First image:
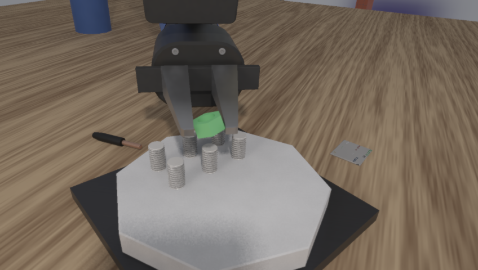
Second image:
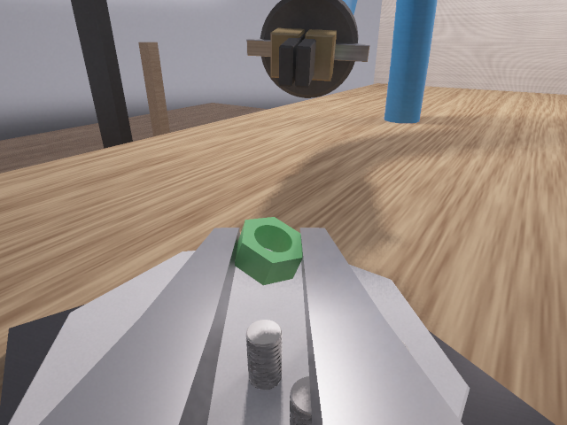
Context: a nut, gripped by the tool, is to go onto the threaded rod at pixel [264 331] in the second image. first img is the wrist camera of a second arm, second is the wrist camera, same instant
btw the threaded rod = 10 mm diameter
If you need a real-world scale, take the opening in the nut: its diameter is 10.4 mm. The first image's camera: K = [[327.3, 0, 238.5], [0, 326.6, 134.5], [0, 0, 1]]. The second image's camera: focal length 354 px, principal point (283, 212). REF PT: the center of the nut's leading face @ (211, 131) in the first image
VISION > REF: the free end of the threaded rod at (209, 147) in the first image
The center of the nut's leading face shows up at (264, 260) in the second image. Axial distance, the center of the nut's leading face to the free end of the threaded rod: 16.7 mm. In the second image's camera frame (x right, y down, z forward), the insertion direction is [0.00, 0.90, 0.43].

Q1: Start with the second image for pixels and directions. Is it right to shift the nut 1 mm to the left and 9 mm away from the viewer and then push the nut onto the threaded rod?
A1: No. That move goes the wrong way. Tilt the nut's rear end 17° to the left and 12° away from the viewer, pivoting on its leading end. Shift the nut 1 mm to the left and 9 mm toward the viewer. Then push it straight on.
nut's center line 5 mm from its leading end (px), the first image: (208, 123)
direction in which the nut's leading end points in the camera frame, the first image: [0.30, 0.88, 0.38]
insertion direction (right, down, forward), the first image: [-0.04, 0.86, 0.51]
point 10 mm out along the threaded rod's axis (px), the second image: (263, 302)
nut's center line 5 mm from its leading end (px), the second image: (269, 247)
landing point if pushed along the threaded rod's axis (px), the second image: (265, 308)
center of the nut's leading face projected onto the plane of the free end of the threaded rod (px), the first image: (211, 155)

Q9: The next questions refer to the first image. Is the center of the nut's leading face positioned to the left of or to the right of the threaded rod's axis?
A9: right

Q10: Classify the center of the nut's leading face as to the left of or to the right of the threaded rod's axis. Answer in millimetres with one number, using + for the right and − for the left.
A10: 1

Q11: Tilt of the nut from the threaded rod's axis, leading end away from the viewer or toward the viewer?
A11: toward

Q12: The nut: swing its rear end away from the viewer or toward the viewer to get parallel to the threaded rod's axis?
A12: toward
